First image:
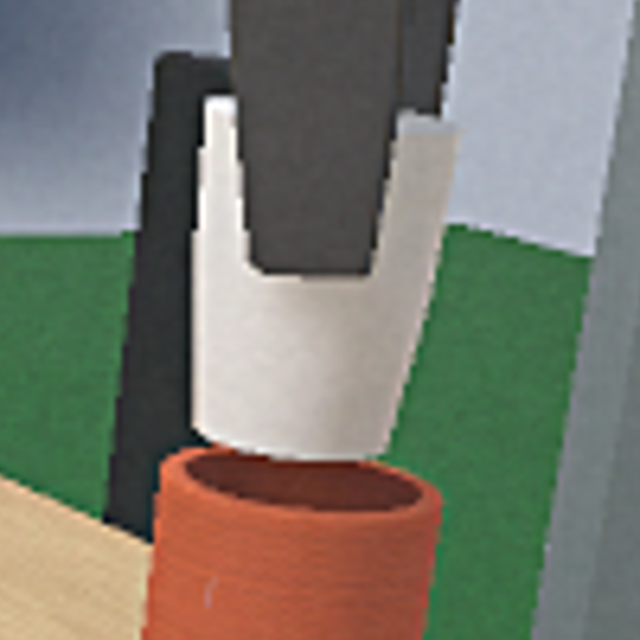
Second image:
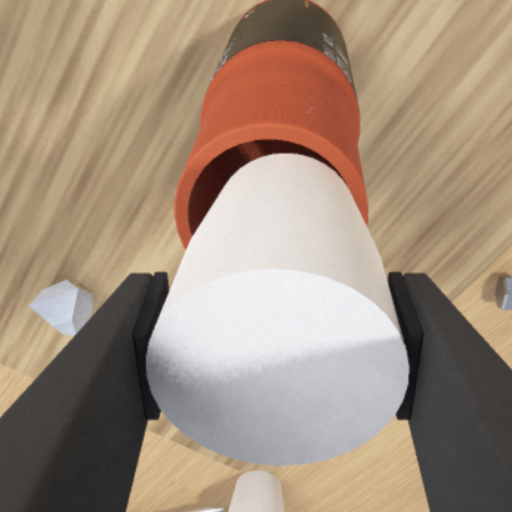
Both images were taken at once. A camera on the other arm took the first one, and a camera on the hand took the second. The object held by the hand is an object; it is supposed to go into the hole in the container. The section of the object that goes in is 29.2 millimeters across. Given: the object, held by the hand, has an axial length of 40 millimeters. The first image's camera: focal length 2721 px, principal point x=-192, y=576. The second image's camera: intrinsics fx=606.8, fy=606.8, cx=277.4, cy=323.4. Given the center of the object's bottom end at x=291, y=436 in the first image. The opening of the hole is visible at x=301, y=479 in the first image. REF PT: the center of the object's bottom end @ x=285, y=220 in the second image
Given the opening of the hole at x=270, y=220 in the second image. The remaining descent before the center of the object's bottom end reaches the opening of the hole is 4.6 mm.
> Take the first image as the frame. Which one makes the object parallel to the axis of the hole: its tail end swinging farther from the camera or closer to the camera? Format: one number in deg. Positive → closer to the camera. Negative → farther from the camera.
0
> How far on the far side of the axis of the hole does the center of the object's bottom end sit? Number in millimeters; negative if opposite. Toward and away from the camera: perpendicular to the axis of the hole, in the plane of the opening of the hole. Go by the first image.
3
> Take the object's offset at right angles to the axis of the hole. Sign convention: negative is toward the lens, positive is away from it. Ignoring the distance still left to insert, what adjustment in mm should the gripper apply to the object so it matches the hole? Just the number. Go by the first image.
-3
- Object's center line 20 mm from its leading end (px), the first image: x=311, y=280
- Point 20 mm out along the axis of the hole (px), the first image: x=323, y=323
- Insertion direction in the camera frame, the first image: [-0.08, 0.95, 0.29]
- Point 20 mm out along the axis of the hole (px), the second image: x=264, y=281
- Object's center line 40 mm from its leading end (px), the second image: x=276, y=378
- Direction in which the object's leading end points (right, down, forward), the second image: [0.04, -0.60, 0.80]
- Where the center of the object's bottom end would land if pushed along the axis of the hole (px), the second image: x=286, y=208
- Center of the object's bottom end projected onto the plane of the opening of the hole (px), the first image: x=286, y=471
